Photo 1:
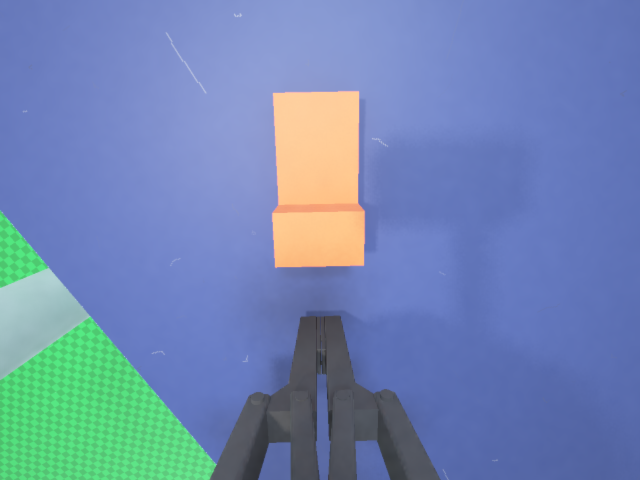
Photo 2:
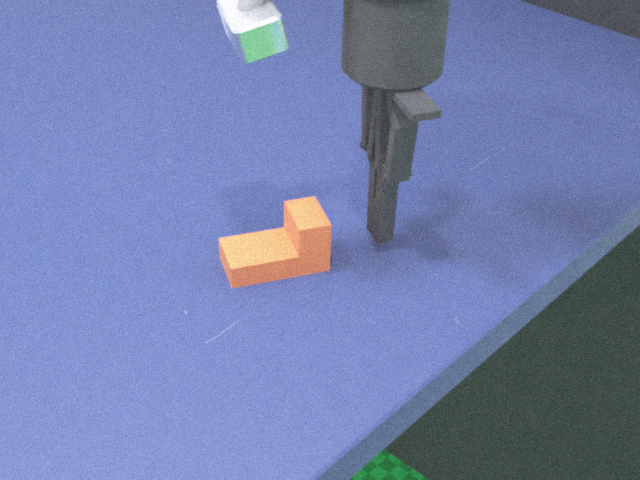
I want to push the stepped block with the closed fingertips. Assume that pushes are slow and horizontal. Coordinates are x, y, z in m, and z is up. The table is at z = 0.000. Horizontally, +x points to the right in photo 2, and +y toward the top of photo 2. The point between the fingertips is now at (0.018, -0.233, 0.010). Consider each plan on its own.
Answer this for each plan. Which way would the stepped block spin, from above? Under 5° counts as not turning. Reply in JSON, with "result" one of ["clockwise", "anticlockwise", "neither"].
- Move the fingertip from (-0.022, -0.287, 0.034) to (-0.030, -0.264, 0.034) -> {"result": "anticlockwise"}
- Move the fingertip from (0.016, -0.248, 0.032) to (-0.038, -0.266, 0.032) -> {"result": "clockwise"}
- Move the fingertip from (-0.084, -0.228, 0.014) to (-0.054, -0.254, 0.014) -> {"result": "anticlockwise"}
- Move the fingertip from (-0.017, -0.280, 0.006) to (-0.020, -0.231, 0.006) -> {"result": "anticlockwise"}
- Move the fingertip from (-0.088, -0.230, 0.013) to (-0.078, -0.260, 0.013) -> {"result": "anticlockwise"}
